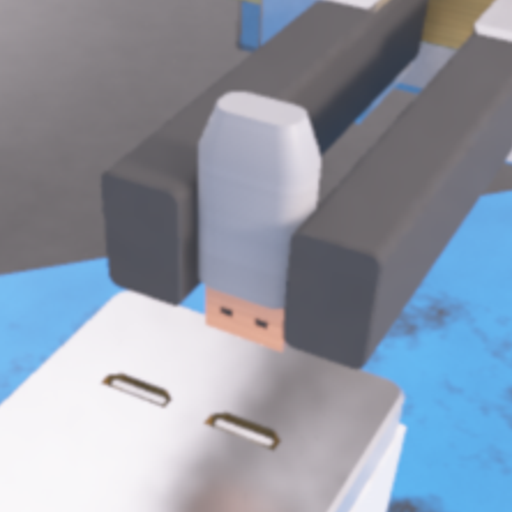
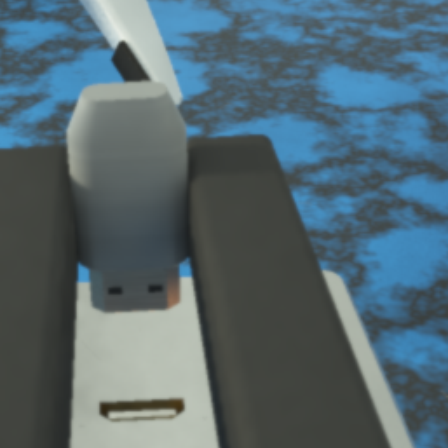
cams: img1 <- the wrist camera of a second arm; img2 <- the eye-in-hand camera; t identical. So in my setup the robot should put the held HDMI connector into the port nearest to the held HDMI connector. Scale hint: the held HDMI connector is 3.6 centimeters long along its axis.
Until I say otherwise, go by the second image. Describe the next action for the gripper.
It's lined up and straight, so guide it straight in.
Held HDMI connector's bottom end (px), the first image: x=249, y=332
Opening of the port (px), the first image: x=244, y=429
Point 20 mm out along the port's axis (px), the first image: x=249, y=339
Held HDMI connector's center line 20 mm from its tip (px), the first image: x=255, y=220
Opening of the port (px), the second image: x=141, y=410
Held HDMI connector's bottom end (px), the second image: x=136, y=304
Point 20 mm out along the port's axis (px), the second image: x=136, y=311
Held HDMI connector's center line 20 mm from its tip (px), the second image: x=129, y=192
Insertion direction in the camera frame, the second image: [0.06, 0.91, 0.42]
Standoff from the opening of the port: 21 mm
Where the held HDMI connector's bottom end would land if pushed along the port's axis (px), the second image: x=141, y=410
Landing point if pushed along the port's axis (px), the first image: x=244, y=429
